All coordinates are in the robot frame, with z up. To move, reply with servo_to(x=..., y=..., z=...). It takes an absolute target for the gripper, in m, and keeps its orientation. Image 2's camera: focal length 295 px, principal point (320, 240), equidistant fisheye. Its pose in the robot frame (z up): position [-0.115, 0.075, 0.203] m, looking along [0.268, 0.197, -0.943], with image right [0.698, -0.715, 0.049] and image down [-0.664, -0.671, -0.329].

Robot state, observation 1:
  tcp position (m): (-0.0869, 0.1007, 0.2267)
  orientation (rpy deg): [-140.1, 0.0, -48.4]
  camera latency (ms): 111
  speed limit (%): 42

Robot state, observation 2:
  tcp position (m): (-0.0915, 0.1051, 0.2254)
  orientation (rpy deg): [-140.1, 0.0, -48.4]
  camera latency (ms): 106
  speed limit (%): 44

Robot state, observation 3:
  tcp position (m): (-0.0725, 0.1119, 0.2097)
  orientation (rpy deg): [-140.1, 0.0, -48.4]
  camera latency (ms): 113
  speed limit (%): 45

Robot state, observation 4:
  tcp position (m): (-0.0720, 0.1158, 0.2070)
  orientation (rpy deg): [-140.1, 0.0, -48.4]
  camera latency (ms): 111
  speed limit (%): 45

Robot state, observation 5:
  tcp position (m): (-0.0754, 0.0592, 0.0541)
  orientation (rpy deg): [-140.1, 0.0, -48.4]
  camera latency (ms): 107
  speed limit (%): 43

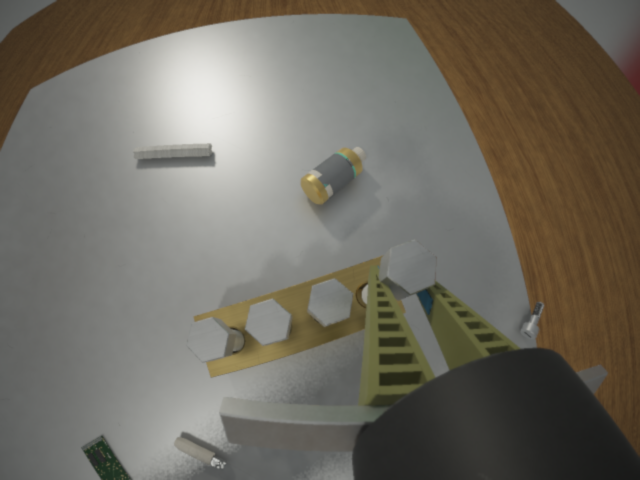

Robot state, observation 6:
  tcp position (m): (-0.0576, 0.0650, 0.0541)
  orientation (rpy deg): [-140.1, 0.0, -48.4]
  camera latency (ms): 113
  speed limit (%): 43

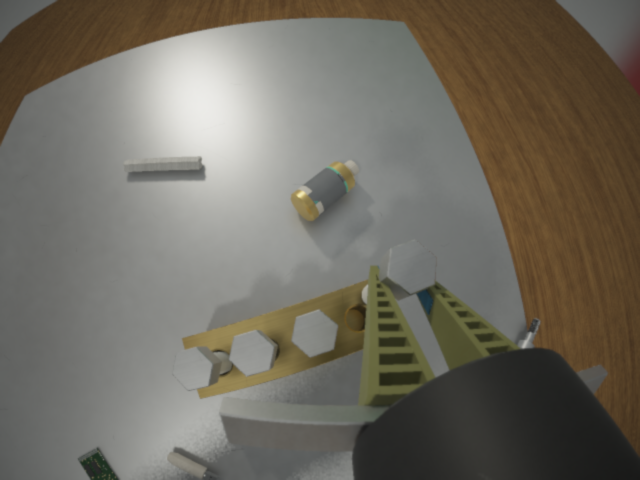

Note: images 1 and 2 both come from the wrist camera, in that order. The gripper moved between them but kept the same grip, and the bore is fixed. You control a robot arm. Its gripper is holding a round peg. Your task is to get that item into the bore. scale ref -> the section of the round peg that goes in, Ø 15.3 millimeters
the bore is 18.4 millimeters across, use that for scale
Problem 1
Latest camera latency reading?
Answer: 113 ms

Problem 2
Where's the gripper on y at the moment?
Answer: 0.0650 m
